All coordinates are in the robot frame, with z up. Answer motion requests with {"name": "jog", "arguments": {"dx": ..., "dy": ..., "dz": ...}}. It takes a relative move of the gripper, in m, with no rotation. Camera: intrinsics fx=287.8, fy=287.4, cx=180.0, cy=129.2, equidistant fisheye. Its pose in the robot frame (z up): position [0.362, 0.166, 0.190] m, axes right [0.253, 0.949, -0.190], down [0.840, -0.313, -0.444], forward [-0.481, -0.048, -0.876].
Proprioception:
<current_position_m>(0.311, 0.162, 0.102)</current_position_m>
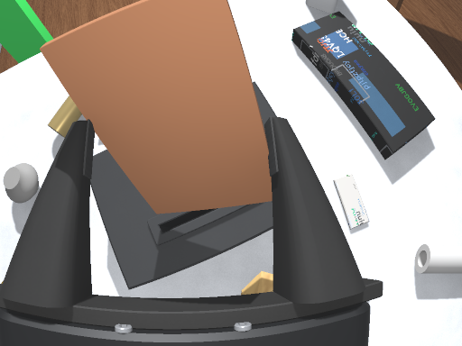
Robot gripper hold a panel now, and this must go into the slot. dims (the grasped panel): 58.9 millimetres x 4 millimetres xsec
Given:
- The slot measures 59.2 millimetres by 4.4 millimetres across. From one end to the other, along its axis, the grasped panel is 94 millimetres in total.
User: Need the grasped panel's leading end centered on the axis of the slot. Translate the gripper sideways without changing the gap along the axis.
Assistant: {"name": "jog", "arguments": {"dx": -0.001, "dy": -0.001, "dz": 0.000}}
